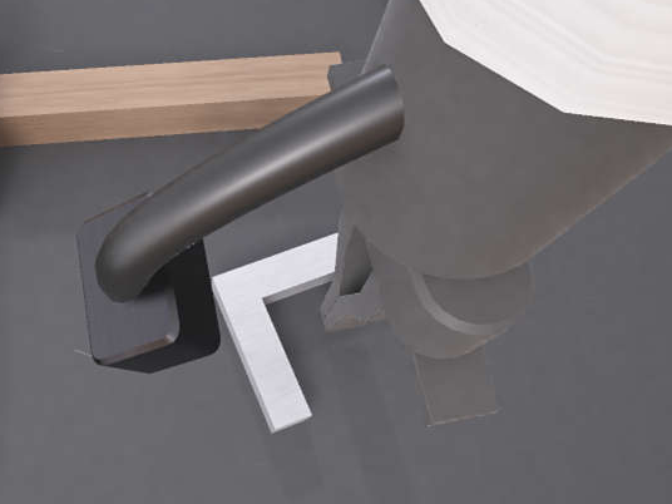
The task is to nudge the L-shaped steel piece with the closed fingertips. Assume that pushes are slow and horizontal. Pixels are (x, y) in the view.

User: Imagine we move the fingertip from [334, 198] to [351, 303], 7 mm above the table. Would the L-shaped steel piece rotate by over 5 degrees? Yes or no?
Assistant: Yes
